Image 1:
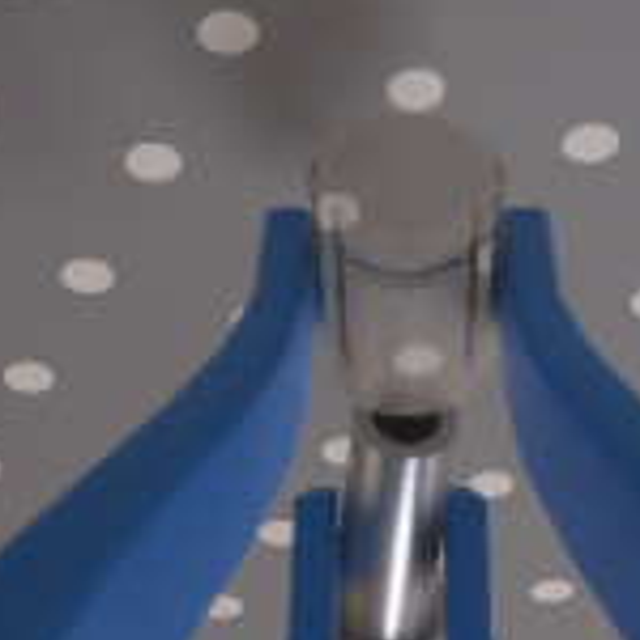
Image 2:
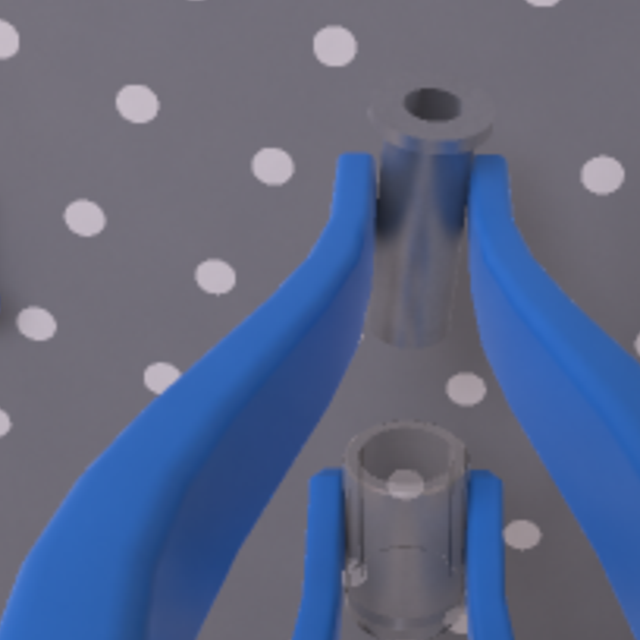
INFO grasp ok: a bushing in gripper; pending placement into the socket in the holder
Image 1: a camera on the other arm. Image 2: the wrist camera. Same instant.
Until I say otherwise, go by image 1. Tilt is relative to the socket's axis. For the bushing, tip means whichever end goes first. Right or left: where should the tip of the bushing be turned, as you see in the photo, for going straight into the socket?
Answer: left

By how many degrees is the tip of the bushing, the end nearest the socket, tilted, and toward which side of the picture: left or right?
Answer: 5° to the right

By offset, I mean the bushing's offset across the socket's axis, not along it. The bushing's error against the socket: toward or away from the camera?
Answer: Away

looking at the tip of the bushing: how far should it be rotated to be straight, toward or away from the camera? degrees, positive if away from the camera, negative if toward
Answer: -10°

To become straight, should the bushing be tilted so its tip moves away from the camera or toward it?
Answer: It should be tilted so its tip moves toward the camera.
